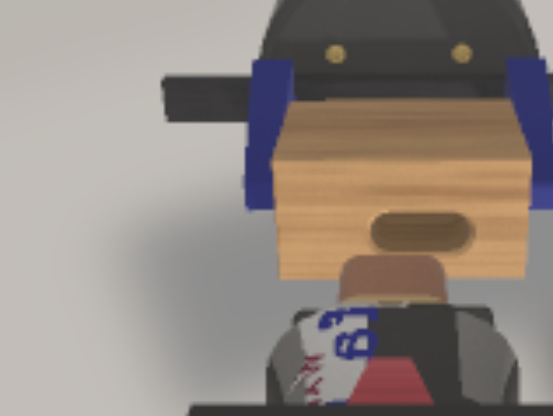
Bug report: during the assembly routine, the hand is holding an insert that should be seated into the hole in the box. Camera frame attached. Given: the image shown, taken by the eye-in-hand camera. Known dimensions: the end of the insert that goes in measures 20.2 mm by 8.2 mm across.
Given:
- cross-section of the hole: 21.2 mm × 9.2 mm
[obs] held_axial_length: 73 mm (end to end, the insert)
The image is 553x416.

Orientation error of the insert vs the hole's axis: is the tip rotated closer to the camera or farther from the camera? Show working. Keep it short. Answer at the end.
If it were straight, the insert would be seen about 28° from end-on
It's seen about 31° from end-on
Its back end leans 31 - 28 = 3° farther from the camera, so its tip points closer to the camera
So: Closer
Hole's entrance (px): (420, 233)
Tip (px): (392, 272)
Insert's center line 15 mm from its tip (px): (392, 314)
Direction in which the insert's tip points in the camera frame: [0.00, -0.47, 0.88]
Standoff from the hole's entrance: 17.0 mm
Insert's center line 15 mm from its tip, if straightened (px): (393, 311)
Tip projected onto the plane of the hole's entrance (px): (392, 234)
